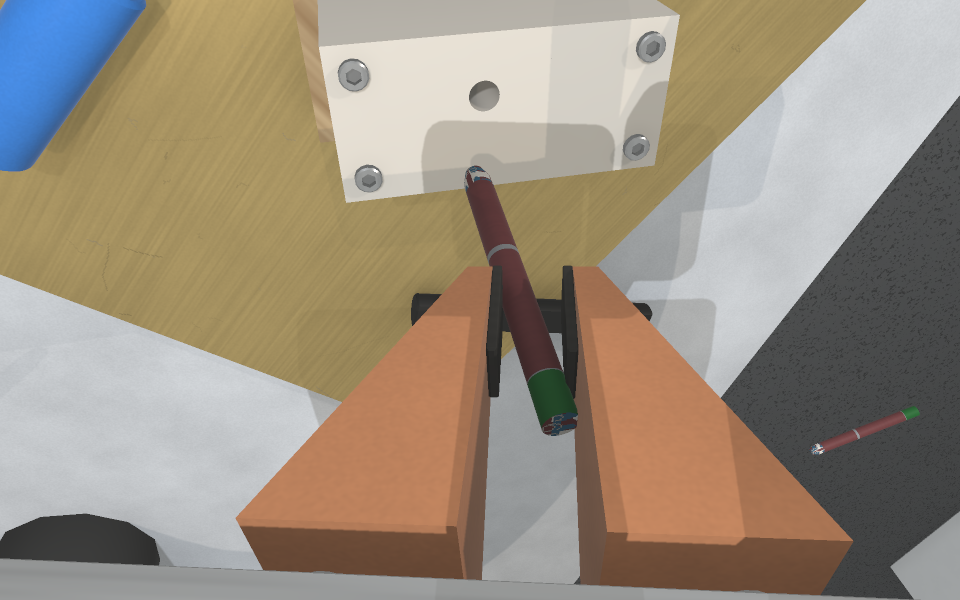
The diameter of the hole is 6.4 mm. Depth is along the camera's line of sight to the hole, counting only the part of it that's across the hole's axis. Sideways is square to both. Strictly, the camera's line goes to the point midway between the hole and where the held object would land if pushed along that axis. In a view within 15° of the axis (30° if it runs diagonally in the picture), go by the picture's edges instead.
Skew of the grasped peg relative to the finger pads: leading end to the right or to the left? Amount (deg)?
15 deg left
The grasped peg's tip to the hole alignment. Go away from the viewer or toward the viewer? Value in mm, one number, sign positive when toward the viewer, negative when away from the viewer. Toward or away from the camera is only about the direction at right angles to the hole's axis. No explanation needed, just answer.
10.5
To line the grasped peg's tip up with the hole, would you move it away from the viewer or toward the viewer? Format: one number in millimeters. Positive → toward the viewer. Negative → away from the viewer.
10.5
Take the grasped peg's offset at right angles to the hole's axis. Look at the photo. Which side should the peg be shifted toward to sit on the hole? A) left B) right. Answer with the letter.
B
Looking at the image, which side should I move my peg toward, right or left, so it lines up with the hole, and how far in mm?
Right, 8.4 mm
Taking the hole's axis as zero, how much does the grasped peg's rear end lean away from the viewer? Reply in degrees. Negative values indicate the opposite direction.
7
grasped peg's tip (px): (474,173)
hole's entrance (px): (484,96)
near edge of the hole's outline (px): (478,82)
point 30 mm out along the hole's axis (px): (521,164)
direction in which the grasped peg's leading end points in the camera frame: [-0.20, -0.71, 0.68]
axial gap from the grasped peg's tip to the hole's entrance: 7.7 mm
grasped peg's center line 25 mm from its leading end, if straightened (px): (502,240)
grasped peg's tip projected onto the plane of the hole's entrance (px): (467,156)
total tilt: 7 deg
